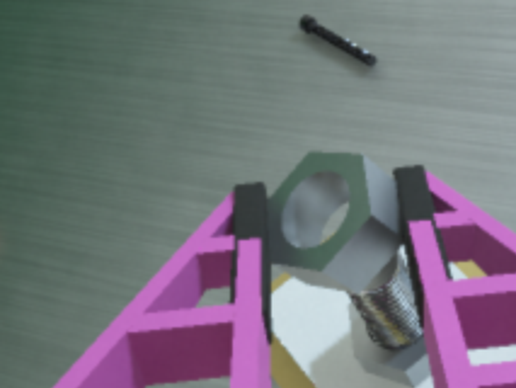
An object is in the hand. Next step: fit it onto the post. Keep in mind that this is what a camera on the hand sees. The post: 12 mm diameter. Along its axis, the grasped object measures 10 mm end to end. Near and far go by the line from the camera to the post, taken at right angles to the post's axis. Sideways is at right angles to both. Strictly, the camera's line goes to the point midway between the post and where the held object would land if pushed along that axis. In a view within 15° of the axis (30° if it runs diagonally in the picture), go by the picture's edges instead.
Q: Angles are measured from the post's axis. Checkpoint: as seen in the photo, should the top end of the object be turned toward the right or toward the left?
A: right
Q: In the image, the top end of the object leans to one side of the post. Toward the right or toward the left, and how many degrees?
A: Toward the left, 19°
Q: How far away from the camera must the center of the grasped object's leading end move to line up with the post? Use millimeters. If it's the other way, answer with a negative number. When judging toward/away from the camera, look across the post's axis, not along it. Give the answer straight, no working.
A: 0.1
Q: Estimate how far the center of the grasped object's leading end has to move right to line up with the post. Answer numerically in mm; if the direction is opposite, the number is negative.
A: 0.2
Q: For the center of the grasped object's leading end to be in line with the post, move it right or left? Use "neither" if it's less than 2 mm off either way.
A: neither
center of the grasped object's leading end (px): (352, 234)
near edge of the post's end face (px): (381, 288)
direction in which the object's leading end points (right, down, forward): [0.57, 0.37, 0.74]
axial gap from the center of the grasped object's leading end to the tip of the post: 10.2 mm
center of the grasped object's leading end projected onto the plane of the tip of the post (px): (366, 263)
